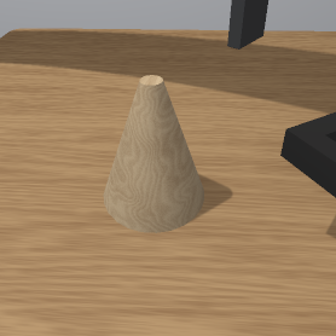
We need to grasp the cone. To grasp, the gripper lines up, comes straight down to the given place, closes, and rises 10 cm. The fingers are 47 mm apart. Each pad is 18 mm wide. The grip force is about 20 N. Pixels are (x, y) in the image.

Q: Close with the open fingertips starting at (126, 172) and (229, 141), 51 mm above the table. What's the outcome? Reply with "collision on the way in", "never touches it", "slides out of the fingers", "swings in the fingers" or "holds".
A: never touches it
